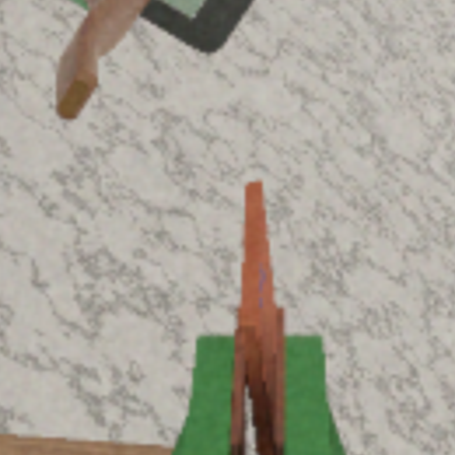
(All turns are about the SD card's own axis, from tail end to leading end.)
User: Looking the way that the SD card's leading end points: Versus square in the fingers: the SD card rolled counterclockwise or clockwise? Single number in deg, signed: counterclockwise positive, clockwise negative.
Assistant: 5
